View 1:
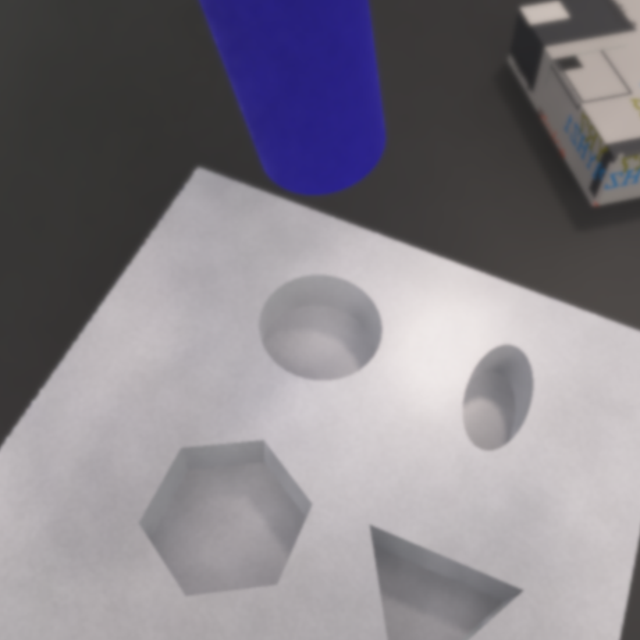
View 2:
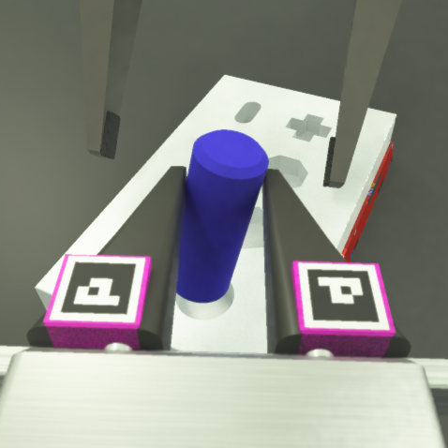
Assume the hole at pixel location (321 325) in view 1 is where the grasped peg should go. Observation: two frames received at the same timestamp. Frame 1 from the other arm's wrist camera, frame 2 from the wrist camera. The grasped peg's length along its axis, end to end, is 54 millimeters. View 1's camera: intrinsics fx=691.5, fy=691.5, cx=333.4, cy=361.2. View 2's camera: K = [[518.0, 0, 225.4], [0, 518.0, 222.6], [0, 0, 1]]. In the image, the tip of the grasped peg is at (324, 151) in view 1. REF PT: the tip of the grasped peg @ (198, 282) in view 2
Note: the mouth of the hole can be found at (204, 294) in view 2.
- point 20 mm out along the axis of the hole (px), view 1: (328, 260)
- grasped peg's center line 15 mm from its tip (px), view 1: (305, 78)
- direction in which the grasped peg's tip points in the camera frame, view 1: [0.16, 0.41, 0.90]
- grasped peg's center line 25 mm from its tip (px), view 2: (212, 228)
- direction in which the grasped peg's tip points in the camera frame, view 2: [-0.20, 0.71, 0.68]
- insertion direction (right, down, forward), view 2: [0.04, 0.68, 0.73]
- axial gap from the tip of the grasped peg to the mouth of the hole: 28.6 mm
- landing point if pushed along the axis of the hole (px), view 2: (204, 328)
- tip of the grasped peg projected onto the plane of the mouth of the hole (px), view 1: (315, 259)

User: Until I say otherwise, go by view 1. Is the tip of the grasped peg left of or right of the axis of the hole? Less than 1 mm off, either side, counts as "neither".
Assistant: left

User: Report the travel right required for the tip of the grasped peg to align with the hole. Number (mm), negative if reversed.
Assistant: +2.3

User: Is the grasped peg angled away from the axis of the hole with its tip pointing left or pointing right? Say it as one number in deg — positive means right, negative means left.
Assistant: +13

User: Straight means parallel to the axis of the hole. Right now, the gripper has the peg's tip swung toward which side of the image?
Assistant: Right

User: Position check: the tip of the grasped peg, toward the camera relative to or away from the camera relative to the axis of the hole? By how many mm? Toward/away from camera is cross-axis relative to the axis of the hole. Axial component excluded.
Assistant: 15.0 mm away

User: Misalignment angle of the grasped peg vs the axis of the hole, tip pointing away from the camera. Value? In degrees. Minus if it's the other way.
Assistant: +5

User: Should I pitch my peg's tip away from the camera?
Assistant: No.

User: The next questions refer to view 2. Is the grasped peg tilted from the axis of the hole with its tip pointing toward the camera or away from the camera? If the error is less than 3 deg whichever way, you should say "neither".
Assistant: neither

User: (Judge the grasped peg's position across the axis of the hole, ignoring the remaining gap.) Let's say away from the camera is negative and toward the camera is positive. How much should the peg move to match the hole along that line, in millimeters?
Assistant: -15.1 mm

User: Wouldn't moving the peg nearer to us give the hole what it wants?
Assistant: No
